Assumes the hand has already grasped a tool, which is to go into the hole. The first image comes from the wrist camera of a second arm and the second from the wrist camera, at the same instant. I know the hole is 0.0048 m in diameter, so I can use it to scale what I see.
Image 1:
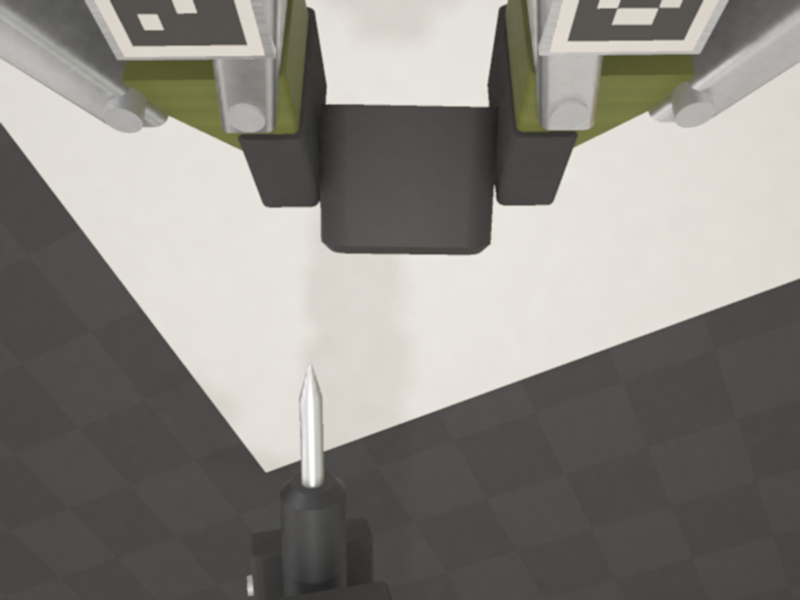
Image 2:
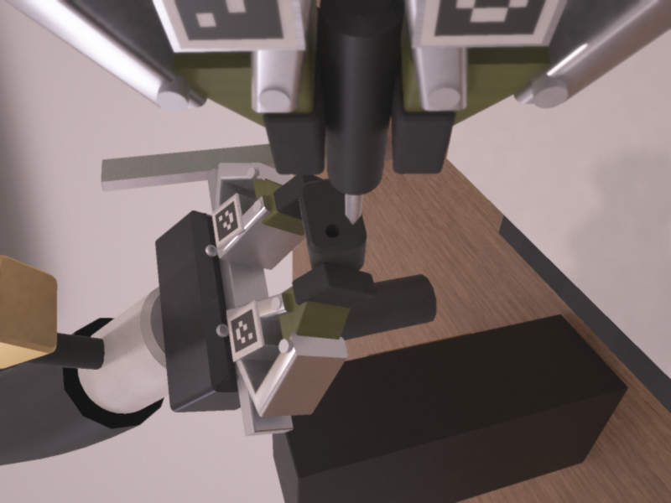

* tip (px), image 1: (310, 364)
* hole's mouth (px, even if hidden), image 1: (364, 245)
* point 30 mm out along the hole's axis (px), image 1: (363, 411)
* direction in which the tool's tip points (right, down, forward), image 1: [0.02, -0.96, -0.28]
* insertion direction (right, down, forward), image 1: [0.02, -0.96, -0.27]
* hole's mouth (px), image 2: (332, 230)
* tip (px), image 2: (352, 223)
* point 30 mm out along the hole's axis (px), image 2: (330, 181)
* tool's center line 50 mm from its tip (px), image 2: (358, 100)
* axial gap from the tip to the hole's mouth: 22.7 mm
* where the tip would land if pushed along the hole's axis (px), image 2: (351, 256)
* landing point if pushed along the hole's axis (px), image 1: (307, 240)
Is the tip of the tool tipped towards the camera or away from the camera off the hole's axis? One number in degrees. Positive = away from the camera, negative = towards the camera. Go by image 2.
0
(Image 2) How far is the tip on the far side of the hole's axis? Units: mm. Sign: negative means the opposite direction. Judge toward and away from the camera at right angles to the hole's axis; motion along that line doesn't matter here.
-8.9
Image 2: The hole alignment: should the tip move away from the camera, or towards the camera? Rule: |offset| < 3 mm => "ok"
away
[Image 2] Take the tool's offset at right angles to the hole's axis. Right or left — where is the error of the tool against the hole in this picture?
Right
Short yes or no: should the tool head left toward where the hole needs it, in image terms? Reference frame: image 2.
Yes
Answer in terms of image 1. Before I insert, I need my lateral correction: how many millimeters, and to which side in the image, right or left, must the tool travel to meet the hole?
9.5 mm, right
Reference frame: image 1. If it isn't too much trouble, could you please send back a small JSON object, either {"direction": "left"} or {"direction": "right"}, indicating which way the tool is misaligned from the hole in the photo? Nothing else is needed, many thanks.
{"direction": "left"}
